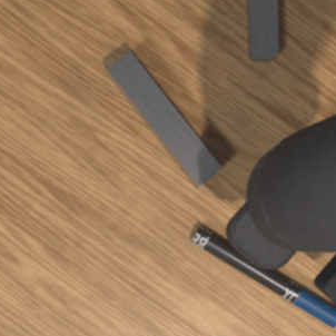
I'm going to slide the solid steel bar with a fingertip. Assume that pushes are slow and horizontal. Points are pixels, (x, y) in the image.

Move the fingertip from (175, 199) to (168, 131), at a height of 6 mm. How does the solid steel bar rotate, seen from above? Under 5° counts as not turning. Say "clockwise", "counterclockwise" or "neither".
counterclockwise
